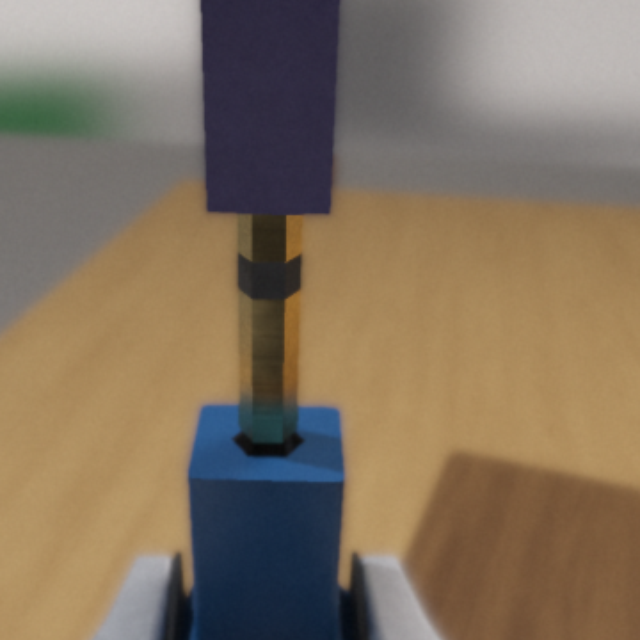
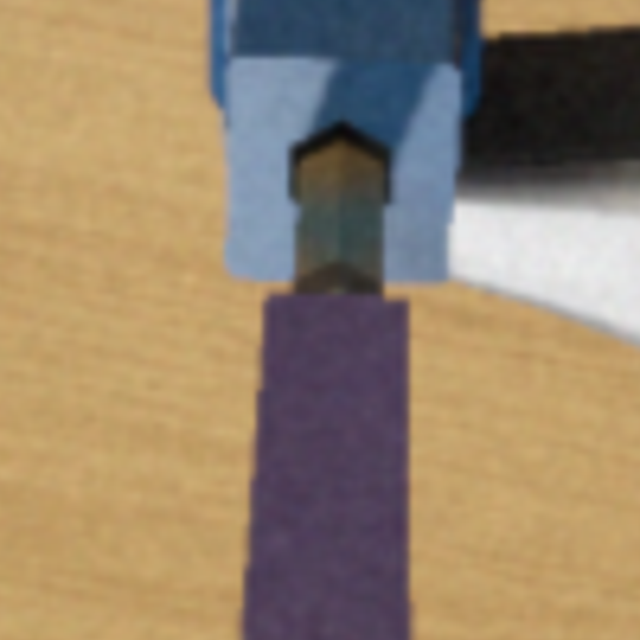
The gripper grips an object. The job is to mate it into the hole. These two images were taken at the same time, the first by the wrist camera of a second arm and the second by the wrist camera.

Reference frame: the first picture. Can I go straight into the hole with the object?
Yes. It's lined up and straight, so slide it straight in.
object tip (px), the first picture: (268, 429)
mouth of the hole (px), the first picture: (268, 439)
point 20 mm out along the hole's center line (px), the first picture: (270, 114)
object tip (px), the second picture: (341, 183)
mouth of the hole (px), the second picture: (340, 174)
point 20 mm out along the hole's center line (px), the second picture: (332, 447)
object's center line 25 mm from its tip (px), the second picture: (328, 542)
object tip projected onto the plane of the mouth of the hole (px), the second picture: (341, 174)
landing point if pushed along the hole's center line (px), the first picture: (268, 439)
